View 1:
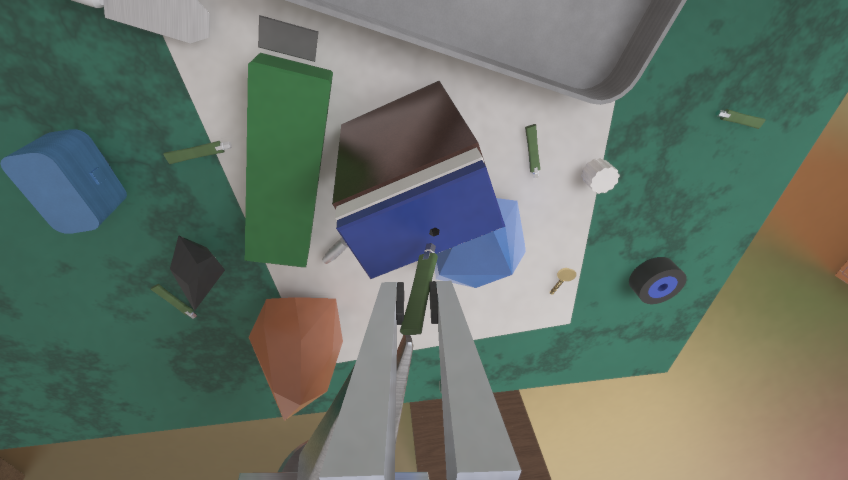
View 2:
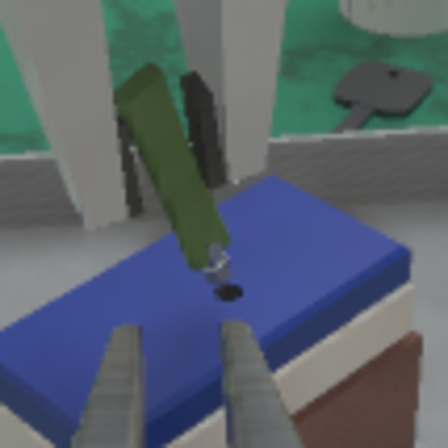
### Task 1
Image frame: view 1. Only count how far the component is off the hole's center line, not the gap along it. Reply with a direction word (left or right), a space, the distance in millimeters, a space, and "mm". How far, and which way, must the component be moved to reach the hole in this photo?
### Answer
right 2.8 mm
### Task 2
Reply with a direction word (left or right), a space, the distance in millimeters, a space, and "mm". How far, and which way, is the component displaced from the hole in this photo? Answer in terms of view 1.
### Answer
left 2.8 mm
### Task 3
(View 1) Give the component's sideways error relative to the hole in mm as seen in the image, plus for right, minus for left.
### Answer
-2.8 mm
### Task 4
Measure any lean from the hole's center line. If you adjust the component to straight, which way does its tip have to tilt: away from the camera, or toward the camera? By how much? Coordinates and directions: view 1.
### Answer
Away from the camera, 4 degrees
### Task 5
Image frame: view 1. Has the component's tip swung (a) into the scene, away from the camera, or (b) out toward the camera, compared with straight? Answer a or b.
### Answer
b
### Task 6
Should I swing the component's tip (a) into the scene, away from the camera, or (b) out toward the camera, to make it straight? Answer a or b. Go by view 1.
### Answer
a
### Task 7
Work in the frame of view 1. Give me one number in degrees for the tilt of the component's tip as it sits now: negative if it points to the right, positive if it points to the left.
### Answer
-19°
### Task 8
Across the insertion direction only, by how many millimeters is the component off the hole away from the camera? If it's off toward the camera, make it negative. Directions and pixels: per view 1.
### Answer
+2.0 mm
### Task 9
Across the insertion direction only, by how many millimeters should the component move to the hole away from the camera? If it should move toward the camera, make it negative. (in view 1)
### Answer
-2.0 mm
